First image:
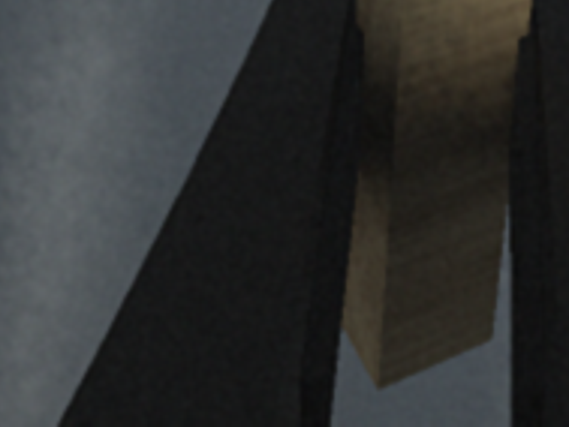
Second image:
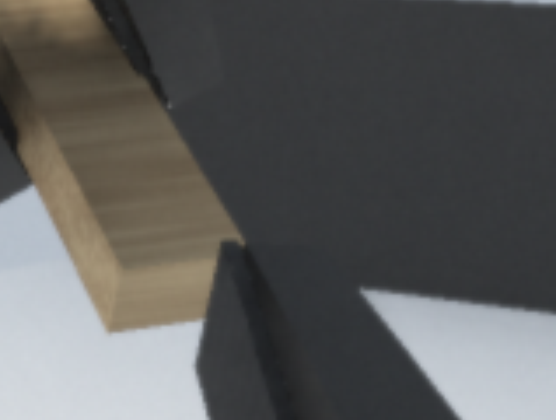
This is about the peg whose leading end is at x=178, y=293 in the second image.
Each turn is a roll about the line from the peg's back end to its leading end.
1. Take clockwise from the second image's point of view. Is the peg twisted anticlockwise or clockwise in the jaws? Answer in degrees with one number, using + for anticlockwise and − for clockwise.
-30
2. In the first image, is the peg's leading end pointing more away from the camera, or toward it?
away
